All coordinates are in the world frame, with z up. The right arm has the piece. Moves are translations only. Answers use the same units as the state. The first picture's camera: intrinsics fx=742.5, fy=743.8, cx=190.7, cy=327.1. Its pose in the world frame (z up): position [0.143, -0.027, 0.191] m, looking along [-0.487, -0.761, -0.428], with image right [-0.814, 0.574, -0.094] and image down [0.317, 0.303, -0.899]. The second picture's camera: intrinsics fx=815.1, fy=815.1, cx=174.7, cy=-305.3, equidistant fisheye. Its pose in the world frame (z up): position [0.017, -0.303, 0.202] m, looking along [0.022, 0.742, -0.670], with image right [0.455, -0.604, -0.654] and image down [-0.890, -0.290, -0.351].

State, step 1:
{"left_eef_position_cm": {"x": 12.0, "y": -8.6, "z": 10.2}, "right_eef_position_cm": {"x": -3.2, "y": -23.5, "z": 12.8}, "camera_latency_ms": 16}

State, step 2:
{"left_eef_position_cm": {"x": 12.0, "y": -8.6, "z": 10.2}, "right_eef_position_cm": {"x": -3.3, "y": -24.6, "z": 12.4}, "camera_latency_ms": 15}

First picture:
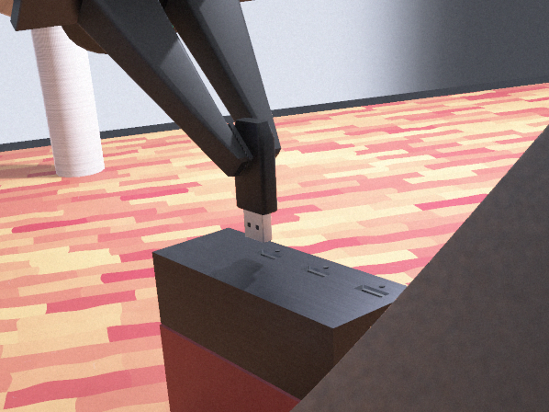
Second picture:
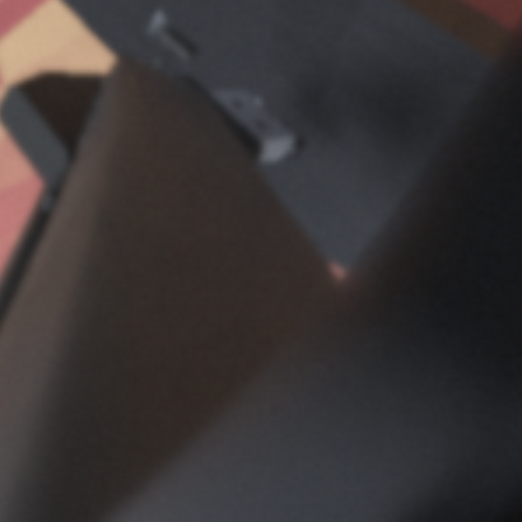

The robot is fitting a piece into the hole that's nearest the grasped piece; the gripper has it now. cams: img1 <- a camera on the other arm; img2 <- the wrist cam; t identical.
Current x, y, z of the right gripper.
{"x": -3.3, "y": -24.6, "z": 12.4}
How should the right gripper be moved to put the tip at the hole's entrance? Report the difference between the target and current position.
{"x": -0.3, "y": 0.2, "z": -0.7}
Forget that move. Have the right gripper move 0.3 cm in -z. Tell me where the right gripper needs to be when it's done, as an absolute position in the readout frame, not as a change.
{"x": -3.3, "y": -24.6, "z": 12.1}
